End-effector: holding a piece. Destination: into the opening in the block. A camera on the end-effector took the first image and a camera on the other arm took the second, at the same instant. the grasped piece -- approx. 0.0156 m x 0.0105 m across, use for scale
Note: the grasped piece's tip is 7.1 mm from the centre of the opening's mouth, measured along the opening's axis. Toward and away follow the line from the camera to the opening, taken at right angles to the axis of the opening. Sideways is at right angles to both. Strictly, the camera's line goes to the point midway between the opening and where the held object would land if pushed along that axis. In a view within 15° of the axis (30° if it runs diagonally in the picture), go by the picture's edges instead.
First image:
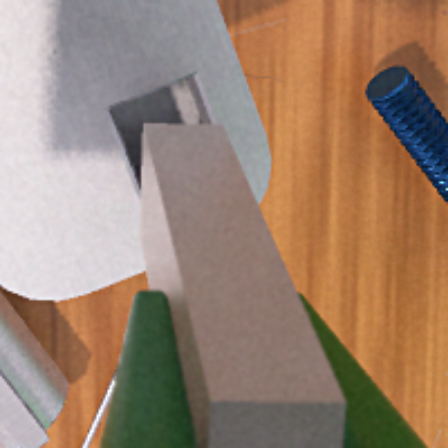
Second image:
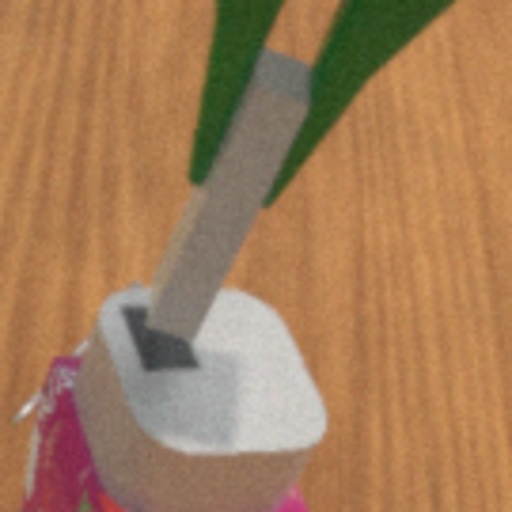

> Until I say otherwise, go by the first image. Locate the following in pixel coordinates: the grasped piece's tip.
[180, 179]
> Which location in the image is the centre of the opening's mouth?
[173, 151]
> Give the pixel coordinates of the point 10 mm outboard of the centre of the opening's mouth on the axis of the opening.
[186, 179]
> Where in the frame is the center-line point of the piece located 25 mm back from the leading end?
[207, 271]
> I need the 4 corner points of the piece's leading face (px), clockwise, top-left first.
[143, 123], [222, 124], [217, 235], [139, 234]
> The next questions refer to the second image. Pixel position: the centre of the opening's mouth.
[161, 337]
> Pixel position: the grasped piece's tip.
[172, 309]
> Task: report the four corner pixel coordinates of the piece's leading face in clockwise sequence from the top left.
[152, 279], [198, 294], [194, 341], [146, 326]
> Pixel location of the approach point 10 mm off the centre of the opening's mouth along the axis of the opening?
[175, 303]
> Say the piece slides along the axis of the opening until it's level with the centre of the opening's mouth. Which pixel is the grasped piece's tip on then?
[162, 333]
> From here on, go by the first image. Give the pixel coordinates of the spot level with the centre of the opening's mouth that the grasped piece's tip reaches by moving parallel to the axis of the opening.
[171, 160]
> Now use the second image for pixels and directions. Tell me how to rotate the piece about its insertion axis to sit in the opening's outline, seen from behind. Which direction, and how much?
Counterclockwise, 22 degrees
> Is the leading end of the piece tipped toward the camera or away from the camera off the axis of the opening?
Toward
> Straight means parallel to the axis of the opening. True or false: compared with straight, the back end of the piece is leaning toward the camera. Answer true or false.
false
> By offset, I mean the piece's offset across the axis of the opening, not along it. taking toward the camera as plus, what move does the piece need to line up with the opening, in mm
+1.3 mm
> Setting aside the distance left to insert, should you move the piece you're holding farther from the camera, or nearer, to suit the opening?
Nearer
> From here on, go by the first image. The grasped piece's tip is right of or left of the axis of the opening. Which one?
Left
